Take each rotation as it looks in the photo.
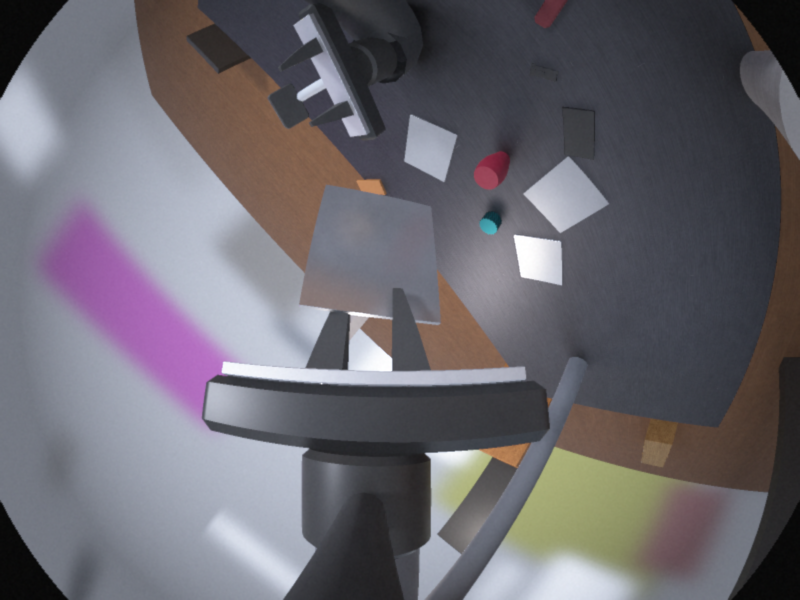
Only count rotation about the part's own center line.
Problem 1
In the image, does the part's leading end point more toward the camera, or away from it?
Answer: Away

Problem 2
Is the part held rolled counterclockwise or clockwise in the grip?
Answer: Clockwise

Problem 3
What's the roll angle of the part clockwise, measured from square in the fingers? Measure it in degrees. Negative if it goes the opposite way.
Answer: 17
